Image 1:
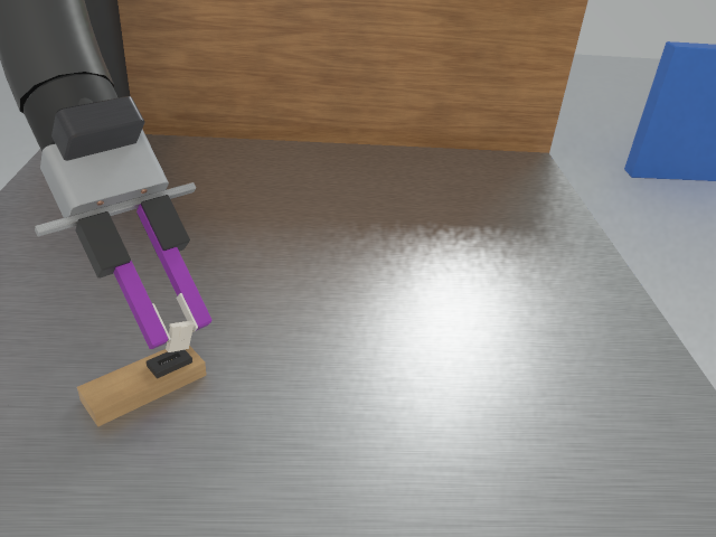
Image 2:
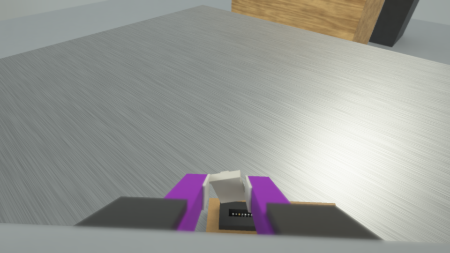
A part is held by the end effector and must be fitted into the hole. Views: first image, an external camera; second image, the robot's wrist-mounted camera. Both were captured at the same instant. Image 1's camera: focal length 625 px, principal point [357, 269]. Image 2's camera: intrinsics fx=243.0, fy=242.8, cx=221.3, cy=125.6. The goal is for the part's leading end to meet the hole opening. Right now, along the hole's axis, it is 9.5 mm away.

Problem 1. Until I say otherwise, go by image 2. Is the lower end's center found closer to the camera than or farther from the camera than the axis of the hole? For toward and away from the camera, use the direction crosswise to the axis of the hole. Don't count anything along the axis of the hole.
Farther
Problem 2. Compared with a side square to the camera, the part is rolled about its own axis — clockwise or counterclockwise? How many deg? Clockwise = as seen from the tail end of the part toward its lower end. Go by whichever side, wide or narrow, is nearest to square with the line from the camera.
20.5° clockwise
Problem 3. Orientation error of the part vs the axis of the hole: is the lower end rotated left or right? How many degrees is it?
16.5° right
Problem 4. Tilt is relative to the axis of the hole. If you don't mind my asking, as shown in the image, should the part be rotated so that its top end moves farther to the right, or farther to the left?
Its top end should move 16.5° farther to the right.
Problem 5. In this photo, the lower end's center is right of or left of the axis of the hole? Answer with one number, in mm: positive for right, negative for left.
-6.1
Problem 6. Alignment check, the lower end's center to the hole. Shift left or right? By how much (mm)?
6.1 mm right
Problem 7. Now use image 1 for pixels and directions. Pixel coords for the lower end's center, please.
[177, 349]
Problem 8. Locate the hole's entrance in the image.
[169, 358]
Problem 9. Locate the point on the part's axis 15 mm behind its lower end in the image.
[180, 332]
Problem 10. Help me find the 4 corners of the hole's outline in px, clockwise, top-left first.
[156, 361], [178, 352], [181, 356], [159, 365]
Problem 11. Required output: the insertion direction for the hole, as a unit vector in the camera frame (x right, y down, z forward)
[-0.06, 0.83, 0.56]
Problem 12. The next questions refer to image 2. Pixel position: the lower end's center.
[234, 198]
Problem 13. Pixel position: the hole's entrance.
[242, 213]
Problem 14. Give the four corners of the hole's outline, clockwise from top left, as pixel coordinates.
[228, 208], [256, 209], [256, 217], [228, 216]
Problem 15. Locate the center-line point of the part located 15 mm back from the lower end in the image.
[227, 184]
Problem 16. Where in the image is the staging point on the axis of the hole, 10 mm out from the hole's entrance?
[243, 204]
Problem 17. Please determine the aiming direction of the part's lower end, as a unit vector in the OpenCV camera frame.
[0.28, 0.75, 0.60]
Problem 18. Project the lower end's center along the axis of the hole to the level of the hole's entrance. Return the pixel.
[233, 207]
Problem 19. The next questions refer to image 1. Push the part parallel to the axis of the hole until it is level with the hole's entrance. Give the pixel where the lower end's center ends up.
[178, 358]
